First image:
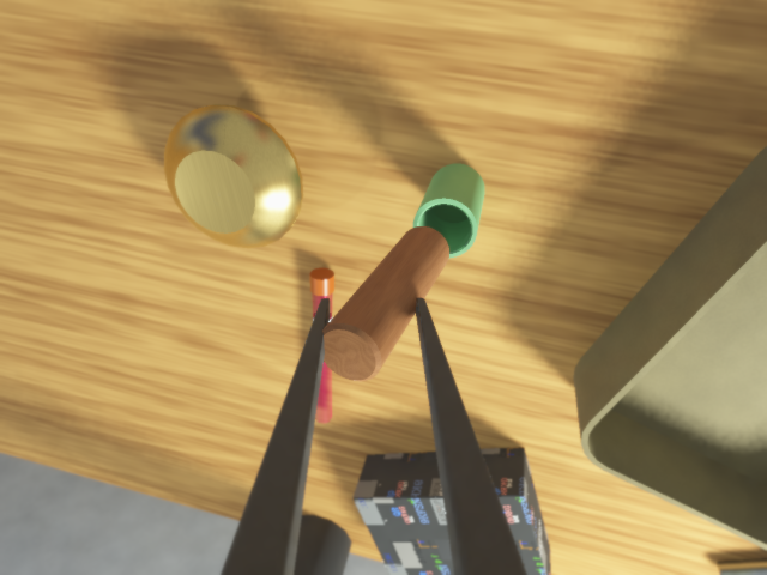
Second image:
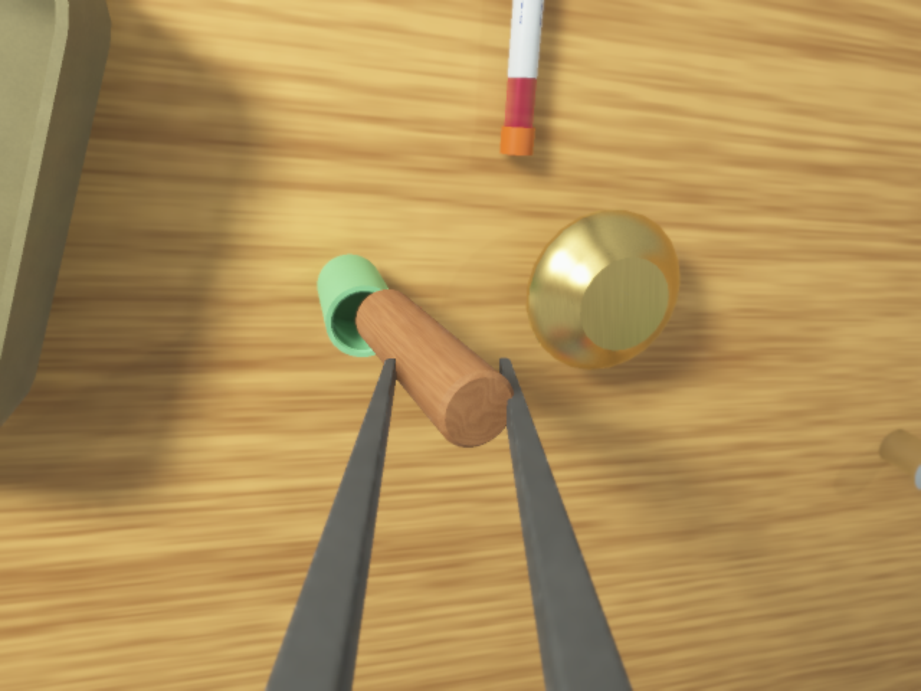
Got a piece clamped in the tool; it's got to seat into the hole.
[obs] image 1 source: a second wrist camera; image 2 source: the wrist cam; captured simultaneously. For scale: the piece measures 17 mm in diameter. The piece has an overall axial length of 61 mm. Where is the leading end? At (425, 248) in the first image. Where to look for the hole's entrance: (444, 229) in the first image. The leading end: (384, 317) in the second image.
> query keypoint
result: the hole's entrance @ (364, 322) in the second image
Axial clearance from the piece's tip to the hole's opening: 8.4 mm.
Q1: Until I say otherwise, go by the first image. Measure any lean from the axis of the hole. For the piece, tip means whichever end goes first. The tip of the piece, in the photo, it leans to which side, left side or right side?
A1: right

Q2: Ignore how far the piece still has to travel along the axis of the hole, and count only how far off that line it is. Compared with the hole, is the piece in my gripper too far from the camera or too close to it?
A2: It's too far from the camera.

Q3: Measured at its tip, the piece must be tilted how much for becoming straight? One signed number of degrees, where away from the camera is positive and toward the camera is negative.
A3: +2°

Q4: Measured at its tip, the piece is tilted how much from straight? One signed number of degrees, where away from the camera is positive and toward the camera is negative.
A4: -2°
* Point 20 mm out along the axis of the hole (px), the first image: (436, 255)
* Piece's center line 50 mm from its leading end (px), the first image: (366, 330)
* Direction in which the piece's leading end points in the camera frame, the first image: [0.37, -0.48, 0.80]
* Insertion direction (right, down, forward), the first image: [0.23, -0.50, 0.84]
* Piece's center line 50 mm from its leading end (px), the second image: (456, 389)
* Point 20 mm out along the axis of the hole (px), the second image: (373, 347)
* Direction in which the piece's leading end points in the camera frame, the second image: [-0.41, -0.34, 0.85]
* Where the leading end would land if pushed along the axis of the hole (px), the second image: (380, 308)
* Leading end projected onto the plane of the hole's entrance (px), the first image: (429, 238)
